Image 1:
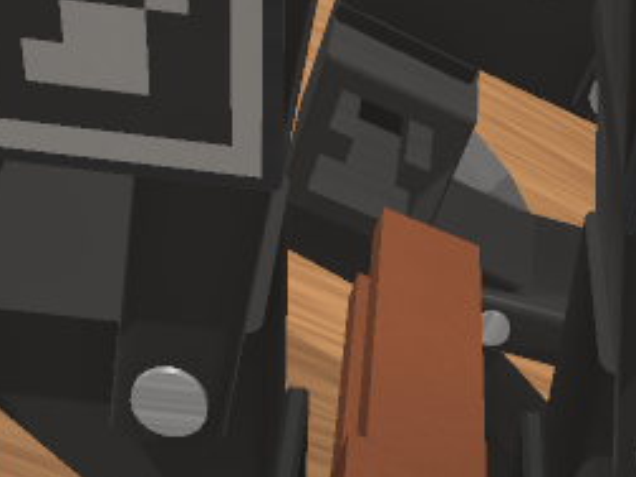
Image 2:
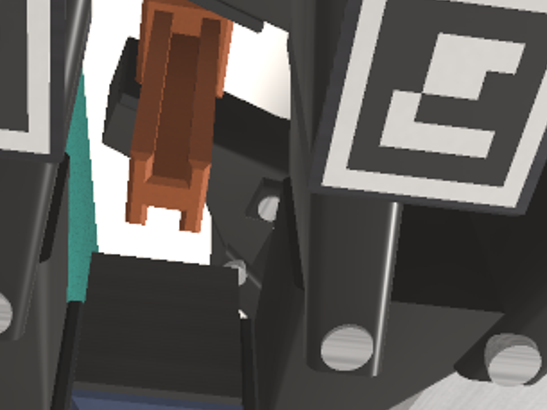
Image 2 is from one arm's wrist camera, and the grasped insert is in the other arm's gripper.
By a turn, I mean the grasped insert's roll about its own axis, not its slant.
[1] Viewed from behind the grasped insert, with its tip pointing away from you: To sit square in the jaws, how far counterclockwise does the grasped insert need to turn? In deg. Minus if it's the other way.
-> 16
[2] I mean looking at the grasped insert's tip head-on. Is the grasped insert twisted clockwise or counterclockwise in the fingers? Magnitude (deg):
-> Counterclockwise, 16 degrees
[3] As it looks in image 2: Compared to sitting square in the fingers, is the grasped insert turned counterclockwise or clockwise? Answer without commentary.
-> Counterclockwise
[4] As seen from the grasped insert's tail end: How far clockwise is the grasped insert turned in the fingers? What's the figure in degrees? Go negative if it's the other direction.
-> 16
